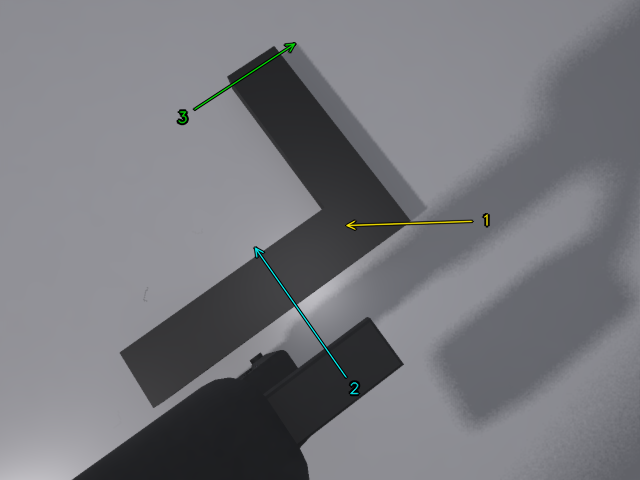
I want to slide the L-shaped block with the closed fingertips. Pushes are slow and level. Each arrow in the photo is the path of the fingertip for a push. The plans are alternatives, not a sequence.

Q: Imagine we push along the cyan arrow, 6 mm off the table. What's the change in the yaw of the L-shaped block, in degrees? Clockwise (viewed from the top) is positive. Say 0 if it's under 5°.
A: 10

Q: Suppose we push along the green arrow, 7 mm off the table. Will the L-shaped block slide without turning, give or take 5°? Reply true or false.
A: false

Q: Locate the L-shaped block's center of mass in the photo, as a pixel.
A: (281, 225)
